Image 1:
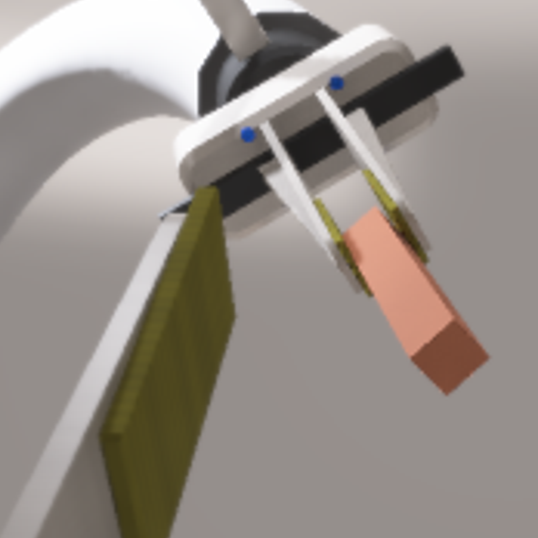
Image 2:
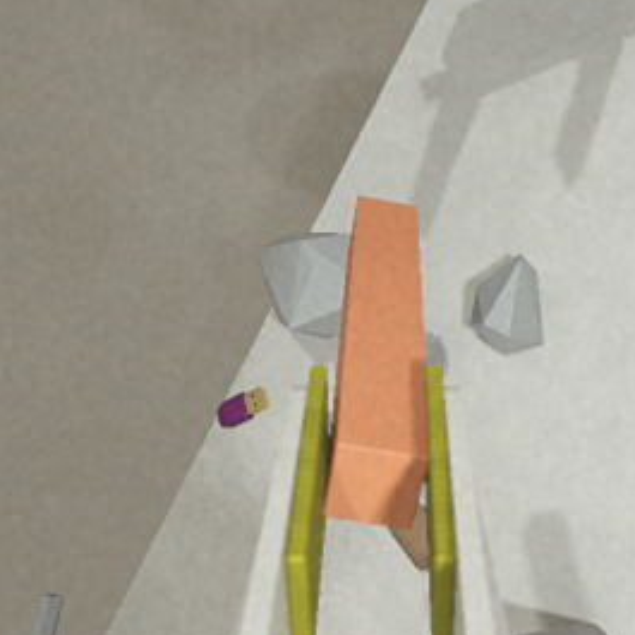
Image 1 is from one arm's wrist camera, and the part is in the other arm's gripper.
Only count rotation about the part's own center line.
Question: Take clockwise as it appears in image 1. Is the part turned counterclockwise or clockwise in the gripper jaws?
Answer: counterclockwise
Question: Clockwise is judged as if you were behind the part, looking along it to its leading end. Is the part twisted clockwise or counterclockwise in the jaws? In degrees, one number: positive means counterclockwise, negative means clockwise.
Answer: -11
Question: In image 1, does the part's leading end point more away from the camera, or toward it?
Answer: toward
